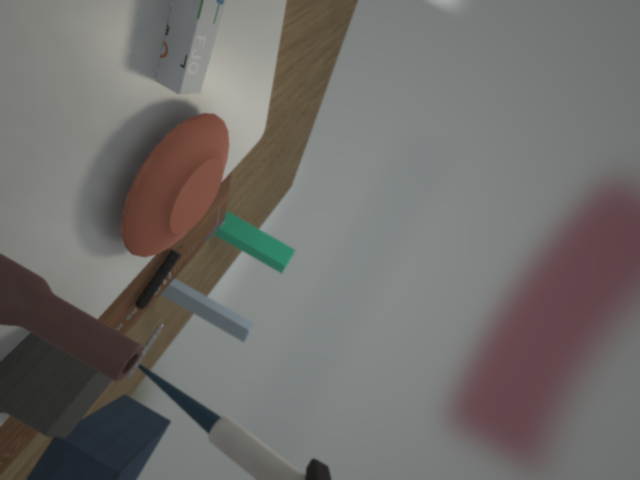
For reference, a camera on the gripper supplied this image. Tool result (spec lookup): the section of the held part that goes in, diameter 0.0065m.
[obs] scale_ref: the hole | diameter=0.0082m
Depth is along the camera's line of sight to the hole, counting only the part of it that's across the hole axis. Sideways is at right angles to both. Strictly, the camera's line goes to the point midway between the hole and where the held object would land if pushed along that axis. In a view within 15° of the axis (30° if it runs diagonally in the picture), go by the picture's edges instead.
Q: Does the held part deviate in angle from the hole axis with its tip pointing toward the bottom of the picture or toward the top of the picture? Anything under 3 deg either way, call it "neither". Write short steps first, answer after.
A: Tip at [139, 365]
50 mm back along its center line: [243, 448]
If it were straight, that would be at [254, 432]
The difference has a component of 18.4 px toward the bottom of the picture
At about 3.28 px/mm, that's 18.4 / 3.28 = 5.6 mm
Its tail end leans asin(5.6 / 50) = 6° that way, so its tip points toward the top of the picture
Answer: up
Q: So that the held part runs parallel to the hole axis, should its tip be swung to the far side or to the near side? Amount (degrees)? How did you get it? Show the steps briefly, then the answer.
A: If it were straight, the held part would be seen about 76° from end-on
It's seen about 63° from end-on
Its tail end leans 76 - 63 = 13° to the near side, so its tip points to the far side
Answer: near side, 13 deg
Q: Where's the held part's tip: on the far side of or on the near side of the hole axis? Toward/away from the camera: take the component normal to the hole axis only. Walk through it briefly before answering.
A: Tip at [139, 365], hole at [130, 363]
Gap along the axis ≈ 2.5 mm
Pushed straight in, it lands at [133, 362]
Its miss has a component of 1.6 px to the far side
Scale that way ≈ 0.71 px/mm
Offset = 1.6 / 0.71 = 2.3 mm
Answer: far side
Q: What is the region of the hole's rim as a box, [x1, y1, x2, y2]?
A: [122, 353, 138, 374]
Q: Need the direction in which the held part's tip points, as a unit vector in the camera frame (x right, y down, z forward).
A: [-0.85, -0.46, 0.26]
